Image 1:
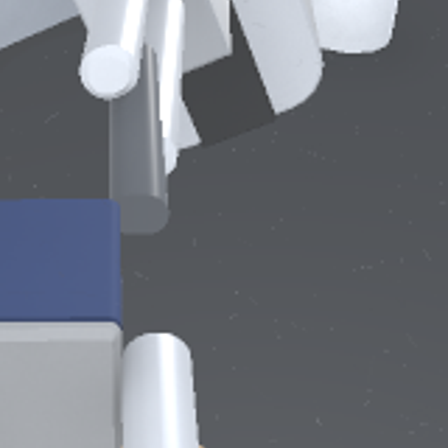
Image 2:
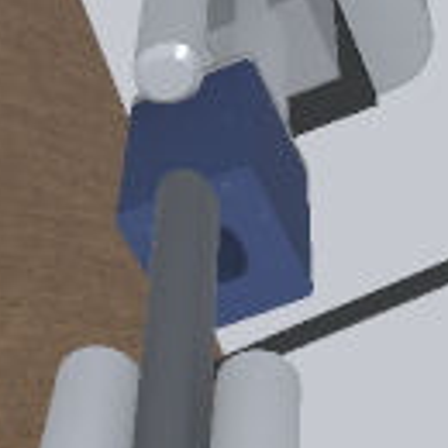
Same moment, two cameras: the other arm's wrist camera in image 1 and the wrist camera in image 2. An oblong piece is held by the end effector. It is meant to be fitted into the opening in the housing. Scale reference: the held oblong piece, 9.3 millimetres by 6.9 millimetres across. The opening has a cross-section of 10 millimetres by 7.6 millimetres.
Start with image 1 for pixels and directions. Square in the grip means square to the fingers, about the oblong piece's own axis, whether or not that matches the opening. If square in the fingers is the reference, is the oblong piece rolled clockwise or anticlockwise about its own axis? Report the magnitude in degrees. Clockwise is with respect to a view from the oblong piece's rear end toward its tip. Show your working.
Across its tip, its midline runs from [109, 215] to [168, 214]
Square in the fingers, that would run from [112, 225] to [166, 204]
So it's rolled about 24° anticlockwise
Answer: anticlockwise, 24 degrees
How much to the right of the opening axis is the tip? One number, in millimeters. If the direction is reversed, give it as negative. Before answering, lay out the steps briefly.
Tip at [138, 214], opening at [44, 261]
Gap along the axis ≈ 8.4 mm
Pushed straight in, it lands at [139, 242]
Its miss has a component of 95.3 px to the right
Scale that way ≈ 6.66 px/mm
Offset = 95.3 / 6.66 = 14.3 mm
Answer: 14.3
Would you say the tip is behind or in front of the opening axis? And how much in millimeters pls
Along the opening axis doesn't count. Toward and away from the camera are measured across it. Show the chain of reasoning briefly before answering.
Image 1: tip at [138, 214], opening at [44, 261]
Image 2: tip at [188, 200], opening at [216, 256]
Let g be the gap along the axis, d the offset away from image 1's camera, and s the offset to the right in image 1
s ≈ 14.3 mm
In image 1 it looks 8.6 mm out along the axis: 0.52 g - 0.85 d + 0.07 s = 8.6
In image 2 it looks -7.0 mm out along the axis: 0.57 g + 0.41 d - 0.71 s = -7.0
Solving: g = 8.3 mm, d = -3.9 mm
Answer: in front, 3.9 mm
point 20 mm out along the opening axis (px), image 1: [49, 197]
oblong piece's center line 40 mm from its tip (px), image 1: [135, 105]
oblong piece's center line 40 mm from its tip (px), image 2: [174, 404]
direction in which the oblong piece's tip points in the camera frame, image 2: [-0.01, -0.69, 0.72]
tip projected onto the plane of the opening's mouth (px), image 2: [191, 165]
